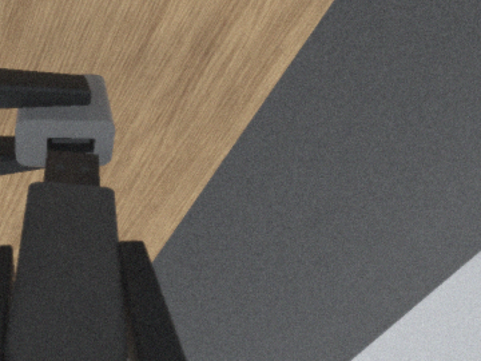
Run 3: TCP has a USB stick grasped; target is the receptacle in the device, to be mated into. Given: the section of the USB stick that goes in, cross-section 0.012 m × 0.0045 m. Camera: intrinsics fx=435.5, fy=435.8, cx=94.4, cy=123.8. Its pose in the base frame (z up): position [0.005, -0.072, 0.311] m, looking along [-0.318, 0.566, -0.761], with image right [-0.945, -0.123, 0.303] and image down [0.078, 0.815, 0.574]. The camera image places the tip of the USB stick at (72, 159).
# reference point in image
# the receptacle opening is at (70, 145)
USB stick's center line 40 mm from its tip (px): (66, 323)
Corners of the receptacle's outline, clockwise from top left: (46, 137), (95, 138), (94, 153), (46, 153)
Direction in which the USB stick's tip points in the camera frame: [-0.02, -0.58, 0.82]
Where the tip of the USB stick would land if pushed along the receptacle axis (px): (70, 132)
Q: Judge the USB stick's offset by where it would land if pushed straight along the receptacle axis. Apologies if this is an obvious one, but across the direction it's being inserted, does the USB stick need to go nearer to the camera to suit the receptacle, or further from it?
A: further
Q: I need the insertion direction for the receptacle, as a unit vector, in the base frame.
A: [-0.22, 0.00, -0.98]
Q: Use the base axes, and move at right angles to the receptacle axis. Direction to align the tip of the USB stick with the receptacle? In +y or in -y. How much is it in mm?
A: +y, 4.3 mm
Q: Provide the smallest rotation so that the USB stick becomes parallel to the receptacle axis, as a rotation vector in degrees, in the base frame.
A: [0, -4, 0]
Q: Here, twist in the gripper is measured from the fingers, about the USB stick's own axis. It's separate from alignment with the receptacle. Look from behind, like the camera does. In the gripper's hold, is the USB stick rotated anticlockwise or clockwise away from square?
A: It's rotated clockwise by 4 degrees.
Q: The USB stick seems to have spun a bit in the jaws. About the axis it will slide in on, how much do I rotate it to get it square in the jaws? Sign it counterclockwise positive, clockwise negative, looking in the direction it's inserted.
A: 4°
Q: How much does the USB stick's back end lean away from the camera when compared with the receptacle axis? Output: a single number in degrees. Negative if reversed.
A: 0
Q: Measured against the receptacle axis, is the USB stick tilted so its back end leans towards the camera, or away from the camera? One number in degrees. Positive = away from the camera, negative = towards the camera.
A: 0
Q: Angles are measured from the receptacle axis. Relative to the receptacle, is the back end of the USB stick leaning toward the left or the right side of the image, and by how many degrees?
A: Toward the left side, 4 degrees
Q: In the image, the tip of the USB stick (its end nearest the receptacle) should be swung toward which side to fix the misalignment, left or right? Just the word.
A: left
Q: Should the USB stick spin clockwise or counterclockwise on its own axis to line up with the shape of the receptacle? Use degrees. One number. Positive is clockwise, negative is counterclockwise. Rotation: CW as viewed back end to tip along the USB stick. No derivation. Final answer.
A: -3
